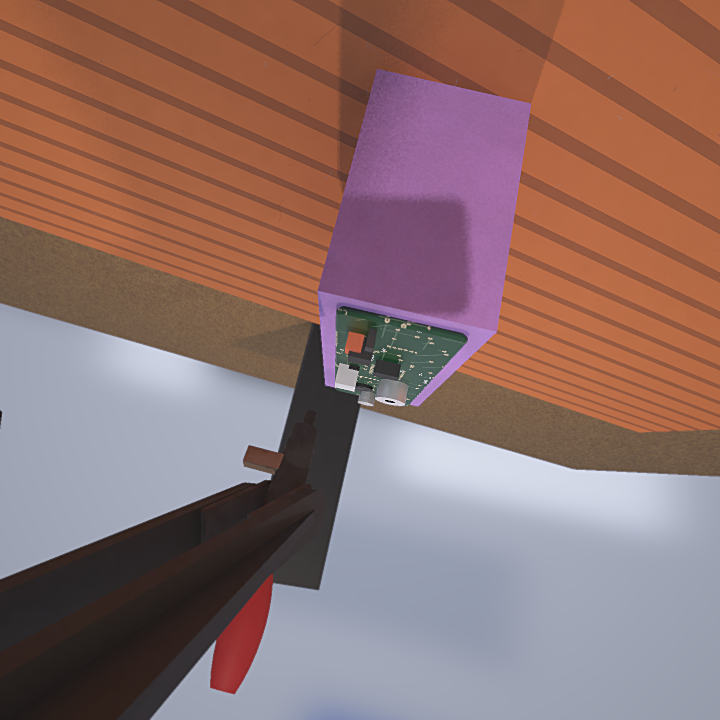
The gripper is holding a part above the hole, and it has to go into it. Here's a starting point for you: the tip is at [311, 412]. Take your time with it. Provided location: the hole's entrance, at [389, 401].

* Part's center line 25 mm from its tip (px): [288, 484]
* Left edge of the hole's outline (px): [384, 400]
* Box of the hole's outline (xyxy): [384, 400, 395, 403]
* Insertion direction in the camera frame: [0.22, -0.94, 0.27]
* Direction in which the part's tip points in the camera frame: [0.21, -0.79, 0.58]
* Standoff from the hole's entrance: 14.1 mm
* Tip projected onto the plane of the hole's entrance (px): [321, 372]
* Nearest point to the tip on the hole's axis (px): [382, 437]
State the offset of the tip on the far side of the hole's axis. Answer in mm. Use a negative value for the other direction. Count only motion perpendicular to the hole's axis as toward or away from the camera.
-22.8
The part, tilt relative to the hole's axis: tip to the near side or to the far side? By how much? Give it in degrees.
Far side, 20 degrees
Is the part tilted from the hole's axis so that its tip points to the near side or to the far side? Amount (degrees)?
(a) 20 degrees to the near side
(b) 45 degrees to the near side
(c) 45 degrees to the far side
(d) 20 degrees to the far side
d
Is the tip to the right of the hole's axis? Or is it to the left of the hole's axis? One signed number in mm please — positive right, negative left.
-26.3
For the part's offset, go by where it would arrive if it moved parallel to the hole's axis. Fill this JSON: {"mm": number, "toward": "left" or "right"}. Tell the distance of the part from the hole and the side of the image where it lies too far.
{"mm": 26.3, "toward": "left"}
